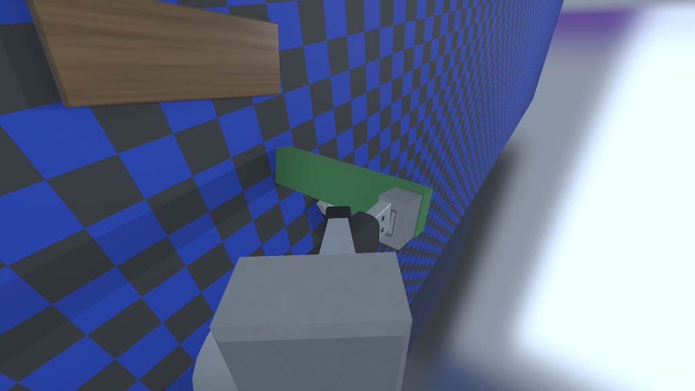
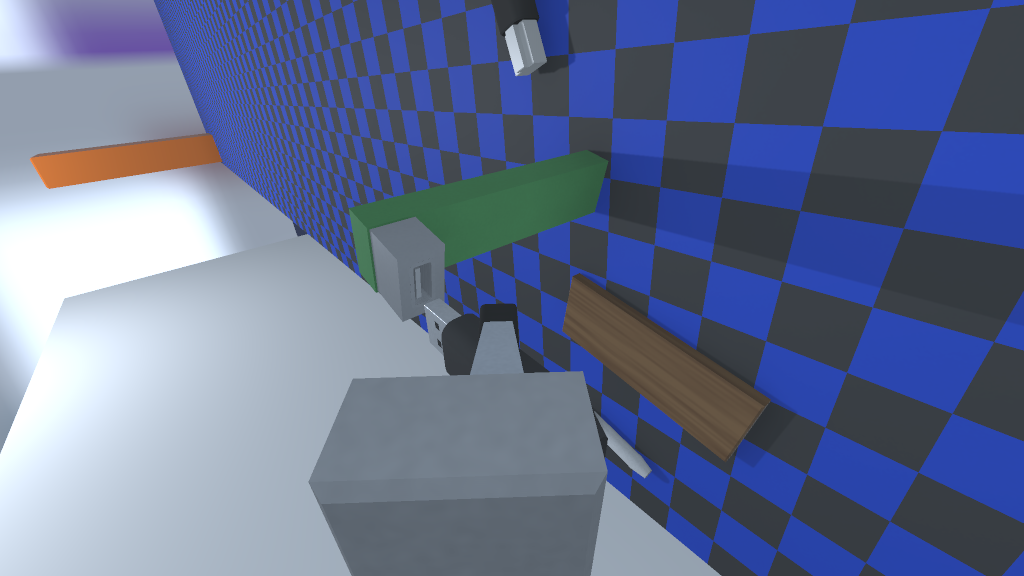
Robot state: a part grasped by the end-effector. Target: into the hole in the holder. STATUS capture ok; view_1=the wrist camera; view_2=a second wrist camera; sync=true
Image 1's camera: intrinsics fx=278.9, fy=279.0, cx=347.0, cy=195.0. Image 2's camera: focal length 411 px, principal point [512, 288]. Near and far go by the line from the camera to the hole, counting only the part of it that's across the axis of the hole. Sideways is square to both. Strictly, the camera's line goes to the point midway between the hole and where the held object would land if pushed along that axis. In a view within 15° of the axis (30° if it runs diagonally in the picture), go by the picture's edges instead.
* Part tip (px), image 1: [385, 214]
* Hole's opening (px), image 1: [388, 222]
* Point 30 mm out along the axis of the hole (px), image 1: [344, 253]
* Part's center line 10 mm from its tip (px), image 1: [370, 228]
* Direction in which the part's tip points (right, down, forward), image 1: [0.60, -0.43, 0.68]
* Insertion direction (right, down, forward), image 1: [0.59, -0.25, 0.77]
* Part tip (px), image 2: [434, 320]
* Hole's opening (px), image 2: [423, 284]
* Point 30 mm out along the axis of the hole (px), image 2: [494, 361]
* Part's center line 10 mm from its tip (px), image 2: [455, 339]
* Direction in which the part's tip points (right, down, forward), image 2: [-0.63, -0.39, 0.67]
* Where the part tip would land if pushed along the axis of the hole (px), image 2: [420, 304]
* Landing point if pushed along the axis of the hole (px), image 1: [393, 209]

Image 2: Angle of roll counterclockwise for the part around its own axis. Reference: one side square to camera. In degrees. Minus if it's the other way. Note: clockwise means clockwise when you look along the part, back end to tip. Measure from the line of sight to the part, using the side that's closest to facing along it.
-32

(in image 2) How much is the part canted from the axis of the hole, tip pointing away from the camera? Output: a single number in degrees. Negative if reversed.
10

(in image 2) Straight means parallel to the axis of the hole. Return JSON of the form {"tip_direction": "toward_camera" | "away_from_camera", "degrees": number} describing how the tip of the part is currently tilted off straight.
{"tip_direction": "away_from_camera", "degrees": 10}

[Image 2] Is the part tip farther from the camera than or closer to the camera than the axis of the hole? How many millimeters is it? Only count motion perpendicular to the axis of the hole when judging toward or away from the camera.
5 mm farther

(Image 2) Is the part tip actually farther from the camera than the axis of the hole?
Yes

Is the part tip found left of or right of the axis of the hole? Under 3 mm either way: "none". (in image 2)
Left

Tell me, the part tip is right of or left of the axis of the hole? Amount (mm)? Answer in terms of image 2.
4 mm left

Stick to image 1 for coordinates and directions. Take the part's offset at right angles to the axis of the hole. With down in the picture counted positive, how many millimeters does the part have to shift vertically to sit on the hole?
3 mm

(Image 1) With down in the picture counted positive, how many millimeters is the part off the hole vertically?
-3 mm

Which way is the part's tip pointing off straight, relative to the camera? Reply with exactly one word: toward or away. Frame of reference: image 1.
toward

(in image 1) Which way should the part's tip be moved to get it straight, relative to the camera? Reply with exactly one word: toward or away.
away
